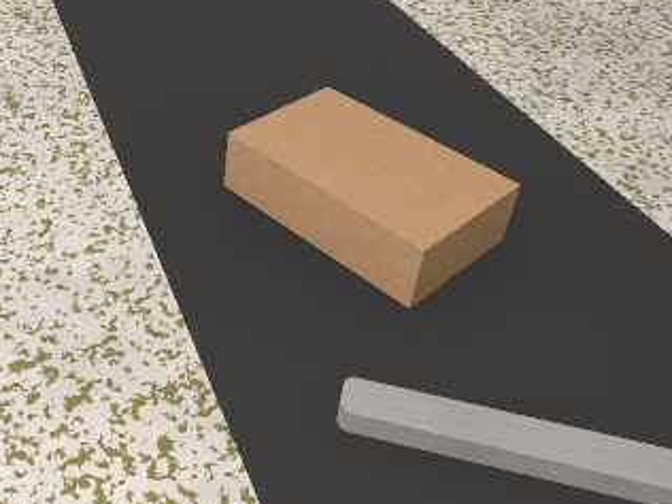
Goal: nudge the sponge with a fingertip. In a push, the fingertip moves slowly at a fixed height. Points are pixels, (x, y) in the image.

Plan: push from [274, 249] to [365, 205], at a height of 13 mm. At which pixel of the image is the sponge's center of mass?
[363, 185]

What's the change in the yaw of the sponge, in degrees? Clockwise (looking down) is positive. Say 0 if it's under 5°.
-21
